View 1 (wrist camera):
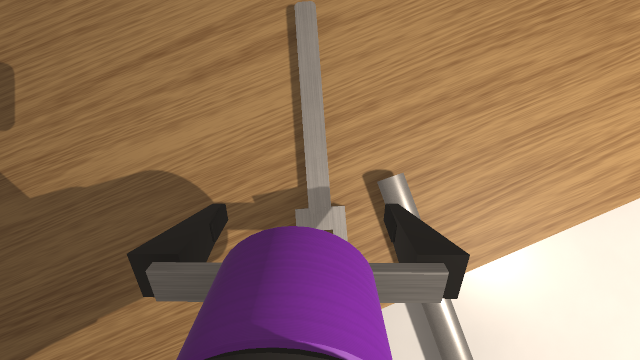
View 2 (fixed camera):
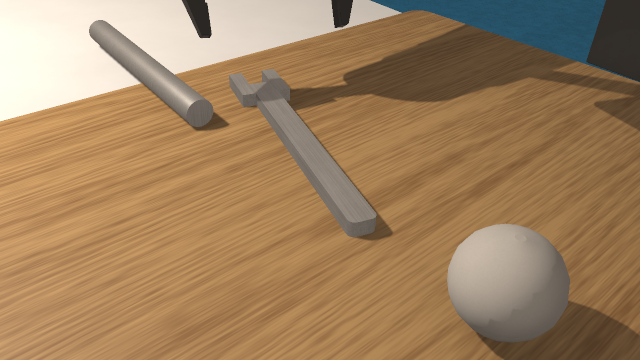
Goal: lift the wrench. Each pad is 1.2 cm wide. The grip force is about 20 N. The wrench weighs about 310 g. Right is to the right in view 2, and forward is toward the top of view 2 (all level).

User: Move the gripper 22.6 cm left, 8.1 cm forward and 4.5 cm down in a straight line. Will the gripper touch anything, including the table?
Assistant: Yes.
